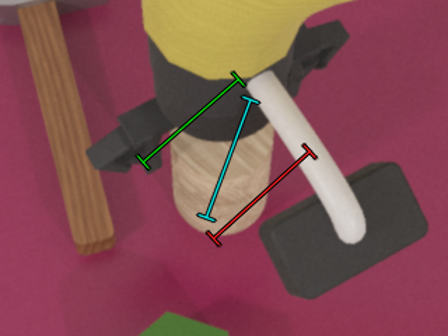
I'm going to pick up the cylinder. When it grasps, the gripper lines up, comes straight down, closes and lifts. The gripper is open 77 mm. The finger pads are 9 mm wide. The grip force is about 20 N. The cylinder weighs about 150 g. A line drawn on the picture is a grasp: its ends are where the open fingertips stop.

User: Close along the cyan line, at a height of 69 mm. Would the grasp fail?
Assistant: No.
